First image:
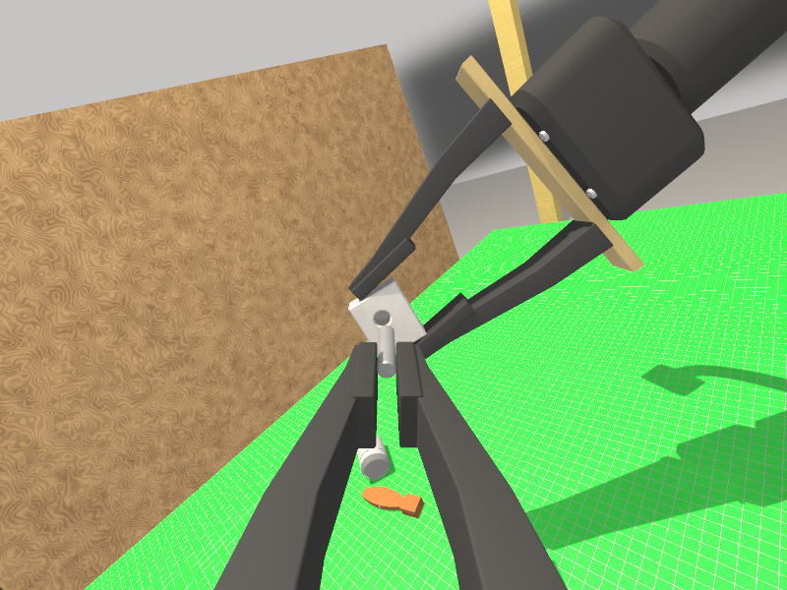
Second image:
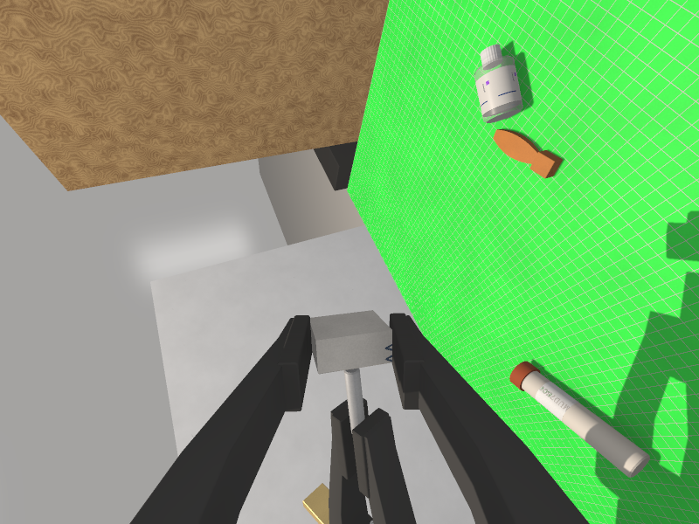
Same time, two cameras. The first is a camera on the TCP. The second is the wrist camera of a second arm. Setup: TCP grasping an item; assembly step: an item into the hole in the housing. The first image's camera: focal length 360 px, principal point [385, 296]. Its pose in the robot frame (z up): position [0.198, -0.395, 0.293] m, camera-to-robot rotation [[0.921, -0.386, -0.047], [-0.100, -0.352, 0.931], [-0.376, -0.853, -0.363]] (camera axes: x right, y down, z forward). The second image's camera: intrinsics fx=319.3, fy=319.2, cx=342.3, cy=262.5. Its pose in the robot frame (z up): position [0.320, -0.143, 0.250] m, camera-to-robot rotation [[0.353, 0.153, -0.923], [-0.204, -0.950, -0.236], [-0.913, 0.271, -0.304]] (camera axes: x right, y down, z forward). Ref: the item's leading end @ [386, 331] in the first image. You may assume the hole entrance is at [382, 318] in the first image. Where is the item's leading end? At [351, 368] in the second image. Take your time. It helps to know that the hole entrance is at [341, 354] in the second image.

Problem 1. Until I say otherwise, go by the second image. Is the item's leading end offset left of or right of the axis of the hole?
right

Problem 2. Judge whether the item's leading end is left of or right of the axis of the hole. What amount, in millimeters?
right, 4.5 mm
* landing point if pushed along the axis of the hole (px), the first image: [385, 326]
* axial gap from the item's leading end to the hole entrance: 8.8 mm
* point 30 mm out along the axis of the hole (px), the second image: [344, 409]

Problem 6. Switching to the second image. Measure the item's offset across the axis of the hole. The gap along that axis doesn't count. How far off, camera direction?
1.7 mm too far from the camera.
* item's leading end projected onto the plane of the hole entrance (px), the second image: [350, 352]
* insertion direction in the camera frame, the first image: [-0.04, -0.21, 0.98]
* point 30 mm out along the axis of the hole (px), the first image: [384, 336]

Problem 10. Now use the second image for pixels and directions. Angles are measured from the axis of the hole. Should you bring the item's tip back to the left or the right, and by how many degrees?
The right, 3°

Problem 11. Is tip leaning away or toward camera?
toward

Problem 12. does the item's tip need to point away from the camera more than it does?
yes
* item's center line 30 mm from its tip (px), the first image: [386, 360]

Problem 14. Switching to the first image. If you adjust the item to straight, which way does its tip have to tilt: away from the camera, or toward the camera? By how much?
Away from the camera, 6 degrees
